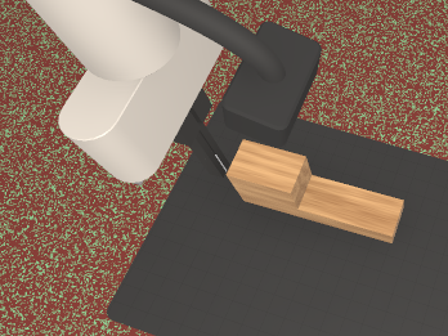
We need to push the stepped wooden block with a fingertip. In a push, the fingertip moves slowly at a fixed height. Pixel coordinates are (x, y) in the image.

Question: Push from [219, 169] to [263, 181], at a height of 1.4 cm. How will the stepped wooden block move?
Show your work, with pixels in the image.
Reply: In the image, it goes mostly right.
The center of mass is at [301, 190].
The push's line passes through the center of mass.
Pushing right, through the center of mass, slides it with almost no turn.
Answer: It slides along with almost no turn.
